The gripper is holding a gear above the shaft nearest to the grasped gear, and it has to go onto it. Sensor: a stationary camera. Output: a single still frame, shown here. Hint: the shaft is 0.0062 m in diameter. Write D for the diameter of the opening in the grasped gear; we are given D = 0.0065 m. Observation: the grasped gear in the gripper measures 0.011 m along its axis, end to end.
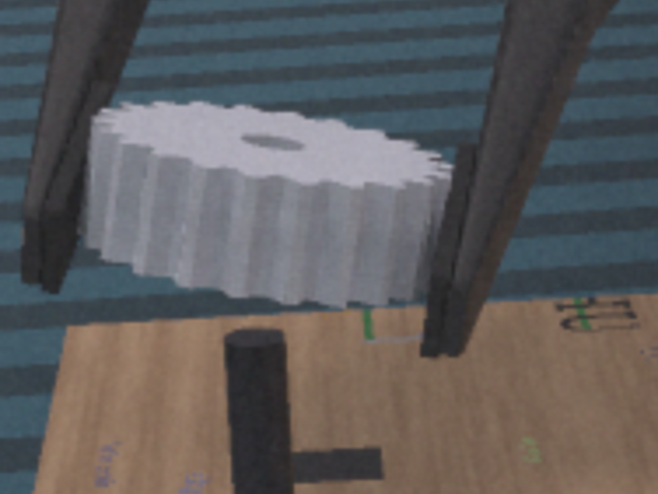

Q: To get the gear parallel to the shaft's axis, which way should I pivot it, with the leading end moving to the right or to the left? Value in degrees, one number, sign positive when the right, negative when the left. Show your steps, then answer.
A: Leading end at [256, 256]
10 mm back along its center line: [271, 157]
If it were straight, that would be at [250, 157]
The difference has a component of 20.4 px to the right
At about 10.26 px/mm, that's 20.4 / 10.26 = 2.0 mm
Its rear end leans asin(2.0 / 10) = 12° that way, so its leading end points to the left
Answer: +12

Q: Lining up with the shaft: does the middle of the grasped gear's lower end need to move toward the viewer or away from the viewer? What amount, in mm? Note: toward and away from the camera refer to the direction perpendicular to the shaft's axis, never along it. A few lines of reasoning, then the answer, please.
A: Leading end at [256, 256], shaft at [254, 336]
Gap along the axis ≈ 8.7 mm
Pushed straight on, it lands at [261, 341]
Its miss has a component of 4.6 px toward the viewer
Scale that way ≈ 3.2 px/mm
Offset = 4.6 / 3.2 = 1.4 mm
Answer: Away, 1.4 mm

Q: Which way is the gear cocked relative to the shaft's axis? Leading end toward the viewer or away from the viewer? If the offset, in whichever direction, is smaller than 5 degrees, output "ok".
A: ok
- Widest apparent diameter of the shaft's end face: 63 px
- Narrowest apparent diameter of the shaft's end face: 20 px
